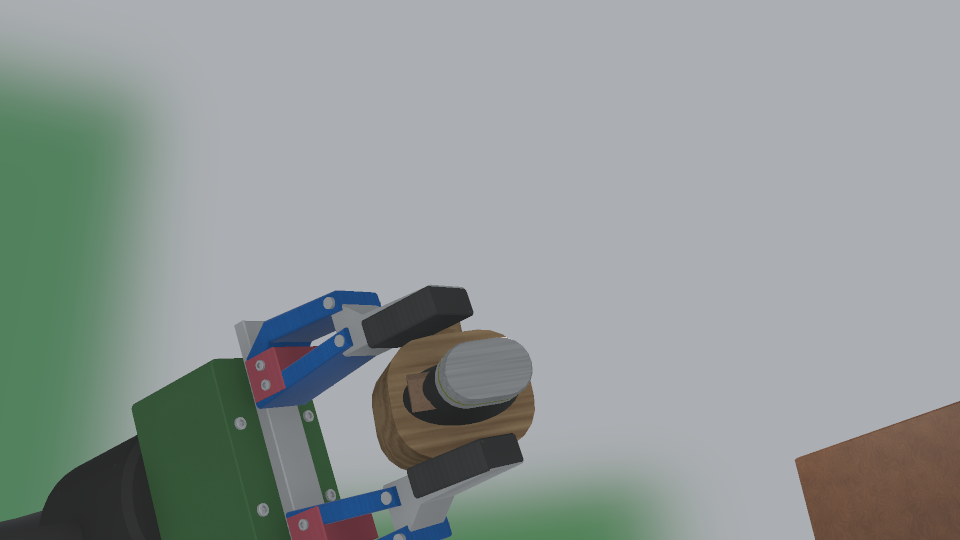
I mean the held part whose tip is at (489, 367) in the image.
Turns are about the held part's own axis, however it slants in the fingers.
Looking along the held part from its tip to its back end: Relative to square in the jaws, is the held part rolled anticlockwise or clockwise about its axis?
Clockwise
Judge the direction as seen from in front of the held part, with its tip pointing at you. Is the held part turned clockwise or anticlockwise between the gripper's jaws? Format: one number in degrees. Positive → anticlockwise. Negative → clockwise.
-7
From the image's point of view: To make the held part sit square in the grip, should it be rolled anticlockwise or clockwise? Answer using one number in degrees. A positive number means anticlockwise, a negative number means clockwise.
7
